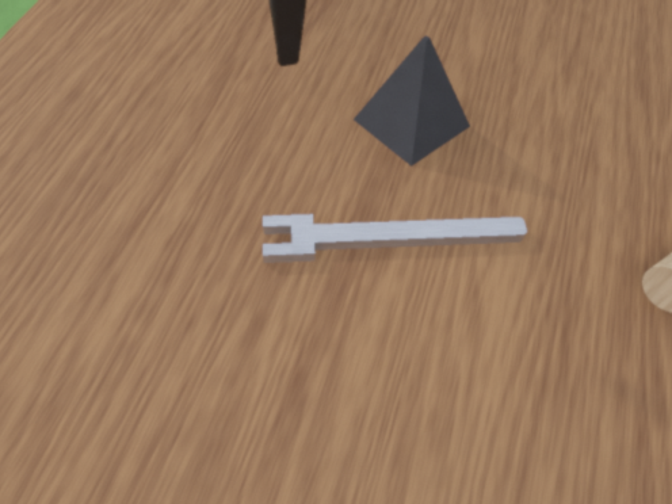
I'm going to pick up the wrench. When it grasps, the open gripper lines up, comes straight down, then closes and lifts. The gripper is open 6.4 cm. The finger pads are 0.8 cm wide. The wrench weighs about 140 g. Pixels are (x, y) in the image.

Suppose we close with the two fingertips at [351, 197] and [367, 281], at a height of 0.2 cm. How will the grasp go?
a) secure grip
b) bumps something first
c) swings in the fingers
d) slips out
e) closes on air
a
